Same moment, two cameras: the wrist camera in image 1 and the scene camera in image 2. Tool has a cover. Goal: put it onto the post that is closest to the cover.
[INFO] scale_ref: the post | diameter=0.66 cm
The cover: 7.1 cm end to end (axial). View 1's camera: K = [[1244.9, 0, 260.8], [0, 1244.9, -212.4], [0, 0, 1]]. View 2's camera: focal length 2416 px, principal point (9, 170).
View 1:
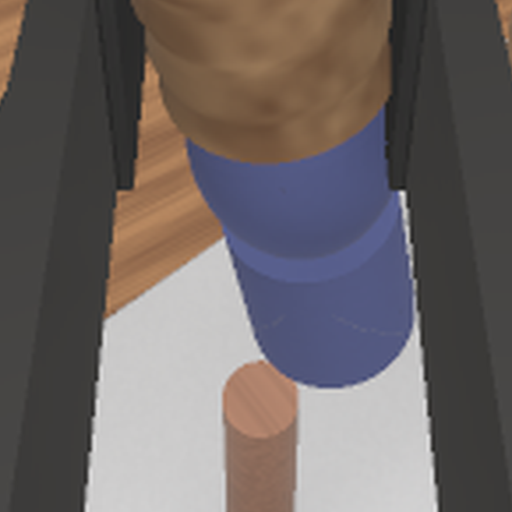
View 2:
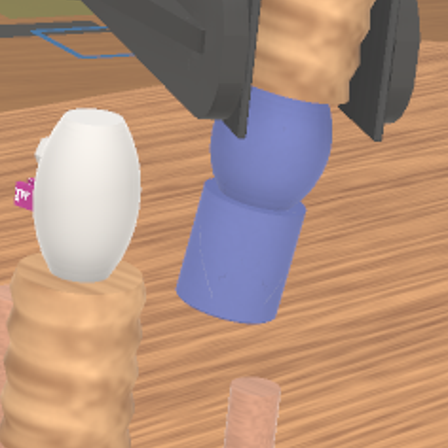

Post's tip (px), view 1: (260, 398)
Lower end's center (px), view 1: (333, 308)
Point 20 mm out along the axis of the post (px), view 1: (260, 270)
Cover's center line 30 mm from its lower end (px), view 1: (279, 66)
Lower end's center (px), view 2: (225, 303)
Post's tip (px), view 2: (255, 386)
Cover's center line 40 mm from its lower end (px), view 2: (307, 11)
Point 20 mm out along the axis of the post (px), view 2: (272, 244)
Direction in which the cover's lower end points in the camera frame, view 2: [-0.23, 0.93, 0.28]
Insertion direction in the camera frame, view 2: [-0.08, 0.95, 0.30]
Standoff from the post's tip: 12.2 mm
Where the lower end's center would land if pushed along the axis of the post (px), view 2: (215, 390)
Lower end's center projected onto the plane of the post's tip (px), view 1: (328, 383)
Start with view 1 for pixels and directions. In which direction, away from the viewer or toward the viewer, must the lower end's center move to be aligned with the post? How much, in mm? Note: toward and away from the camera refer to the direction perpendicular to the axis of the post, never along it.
Toward, 1.6 mm
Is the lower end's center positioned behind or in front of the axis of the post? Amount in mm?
Behind, 1.6 mm
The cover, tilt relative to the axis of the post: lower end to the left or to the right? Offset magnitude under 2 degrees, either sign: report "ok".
Right
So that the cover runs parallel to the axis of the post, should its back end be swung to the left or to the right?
Right
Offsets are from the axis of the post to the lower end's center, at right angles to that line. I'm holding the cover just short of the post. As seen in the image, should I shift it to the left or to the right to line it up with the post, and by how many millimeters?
To the left, 5.8 mm
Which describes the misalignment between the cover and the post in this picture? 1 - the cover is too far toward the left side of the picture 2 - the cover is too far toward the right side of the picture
2
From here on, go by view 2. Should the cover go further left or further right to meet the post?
right
